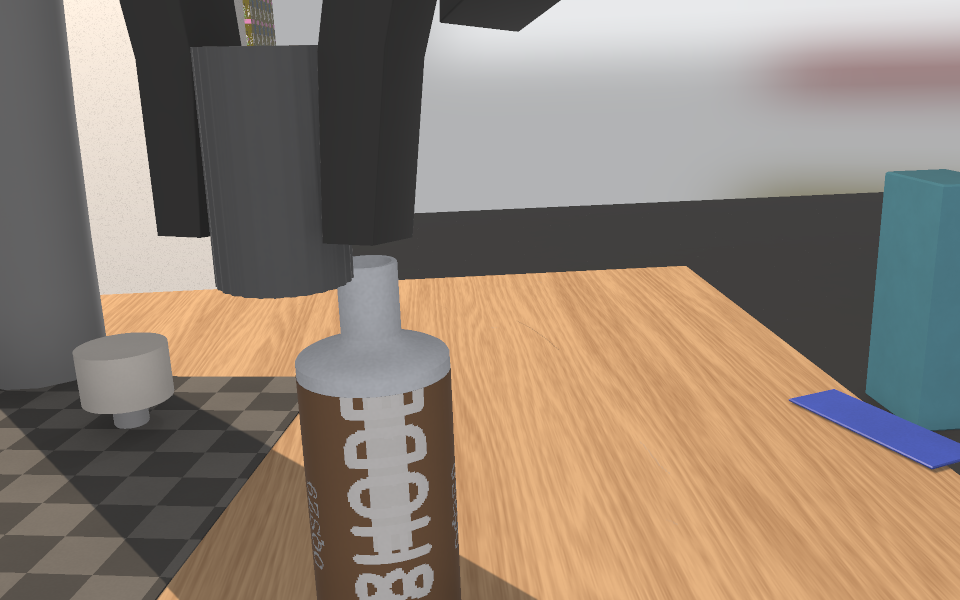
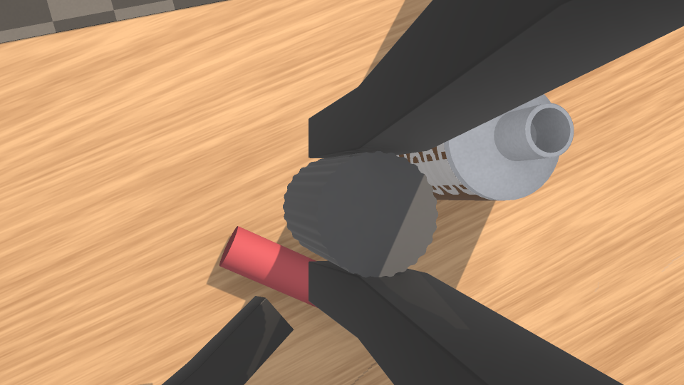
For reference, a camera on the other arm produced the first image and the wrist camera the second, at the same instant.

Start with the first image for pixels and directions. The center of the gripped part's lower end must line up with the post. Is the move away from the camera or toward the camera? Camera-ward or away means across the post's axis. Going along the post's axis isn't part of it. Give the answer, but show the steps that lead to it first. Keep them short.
The first image: leading end at (285, 279), post at (366, 261)
The second image: leading end at (330, 206), post at (550, 130)
Let g be the gap along the axis, d the offset away from the first image's camera, and s the offset to the right in the first image
s ≈ -13.4 mm
In the first image it looks -1.8 mm out along the axis: 0.98 g + 0.22 d + 0.01 s = -1.8
In the second image it looks -41.9 mm out along the axis: 0.54 g + 0.79 d + 0.3 s = -41.9
Solving: g = 10.7 mm, d = -55.3 mm
Answer: away
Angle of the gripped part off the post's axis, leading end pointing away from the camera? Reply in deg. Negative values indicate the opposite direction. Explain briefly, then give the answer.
If it were straight, the gripped part would be seen about 77° from end-on
It's seen about 75° from end-on
Its rear end leans 77 - 75 = 2° toward the camera, so its leading end points away from the camera
Answer: +2
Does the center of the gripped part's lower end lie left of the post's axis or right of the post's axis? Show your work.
Leading end at (285, 279), post at (366, 261)
Gap along the axis ≈ 10.7 mm
Pushed straight on, it lands at (292, 352)
Its miss has a component of 77.9 px left
Scale that way ≈ 5.84 px/mm
Offset = 77.9 / 5.84 = 13.3 mm
Answer: left
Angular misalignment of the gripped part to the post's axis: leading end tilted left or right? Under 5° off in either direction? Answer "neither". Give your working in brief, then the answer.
Leading end at (285, 279)
30 mm back along its center line: (267, 55)
If it were straight, that would be at (264, 55)
The difference has a component of 3.6 px right
At about 7.93 px/mm, that's 3.6 / 7.93 = 0.5 mm
Its rear end leans asin(0.5 / 30) = 1° that way, so its leading end points left
Answer: neither
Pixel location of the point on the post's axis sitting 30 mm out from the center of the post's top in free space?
(355, 112)
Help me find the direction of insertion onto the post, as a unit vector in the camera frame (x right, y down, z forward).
[0.03, 0.96, 0.27]
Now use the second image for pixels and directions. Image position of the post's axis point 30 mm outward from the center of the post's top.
(641, 114)
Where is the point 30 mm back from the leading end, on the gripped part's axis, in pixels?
(376, 214)
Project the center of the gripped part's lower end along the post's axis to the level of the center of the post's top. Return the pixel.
(318, 205)
